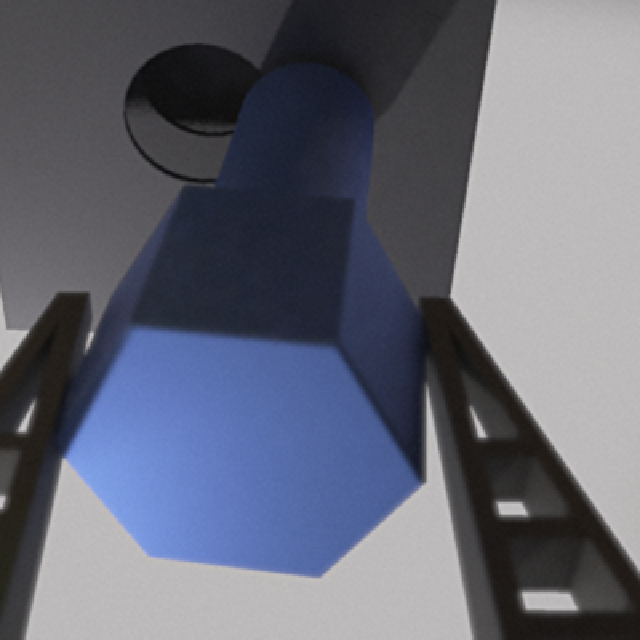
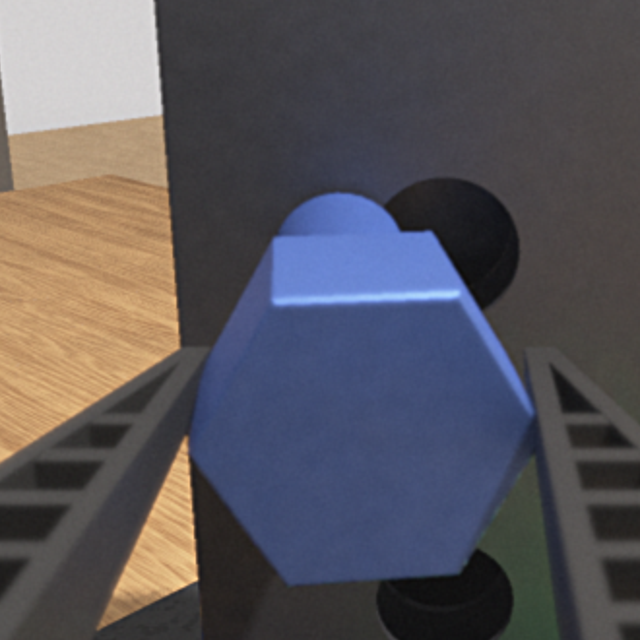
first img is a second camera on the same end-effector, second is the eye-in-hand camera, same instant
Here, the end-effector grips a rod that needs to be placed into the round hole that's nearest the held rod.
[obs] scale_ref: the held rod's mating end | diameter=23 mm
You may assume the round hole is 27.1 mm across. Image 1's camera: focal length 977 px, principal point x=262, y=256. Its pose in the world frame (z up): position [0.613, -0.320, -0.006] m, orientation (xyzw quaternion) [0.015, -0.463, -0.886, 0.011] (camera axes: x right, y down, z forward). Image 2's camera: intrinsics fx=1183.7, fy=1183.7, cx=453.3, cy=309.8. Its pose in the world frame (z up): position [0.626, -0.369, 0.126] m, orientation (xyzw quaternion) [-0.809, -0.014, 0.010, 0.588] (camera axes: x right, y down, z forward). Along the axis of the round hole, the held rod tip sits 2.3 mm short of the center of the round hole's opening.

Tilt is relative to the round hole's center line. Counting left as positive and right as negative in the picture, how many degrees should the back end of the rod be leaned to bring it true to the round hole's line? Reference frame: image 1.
-6°
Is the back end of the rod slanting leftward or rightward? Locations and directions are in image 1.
It slants leftward.
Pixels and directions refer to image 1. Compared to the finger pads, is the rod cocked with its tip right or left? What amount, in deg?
8° right
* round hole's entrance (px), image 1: x=201, y=117
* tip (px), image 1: x=307, y=125
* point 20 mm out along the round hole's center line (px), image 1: x=189, y=174
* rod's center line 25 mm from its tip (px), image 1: x=290, y=200
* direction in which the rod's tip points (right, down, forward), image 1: [0.14, -0.56, 0.82]
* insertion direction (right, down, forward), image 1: [0.04, -0.57, 0.82]
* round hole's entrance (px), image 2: x=444, y=252
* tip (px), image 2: x=339, y=257
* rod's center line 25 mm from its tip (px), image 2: x=346, y=300
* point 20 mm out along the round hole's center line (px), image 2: x=447, y=284
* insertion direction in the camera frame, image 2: [-0.04, -0.31, 0.95]
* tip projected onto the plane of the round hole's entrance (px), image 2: x=340, y=254
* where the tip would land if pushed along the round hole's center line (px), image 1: x=307, y=119
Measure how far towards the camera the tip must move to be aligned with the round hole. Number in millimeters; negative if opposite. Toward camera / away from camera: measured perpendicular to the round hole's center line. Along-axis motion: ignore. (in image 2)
1
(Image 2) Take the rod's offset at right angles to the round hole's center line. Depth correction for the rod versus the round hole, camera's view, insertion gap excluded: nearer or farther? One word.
nearer
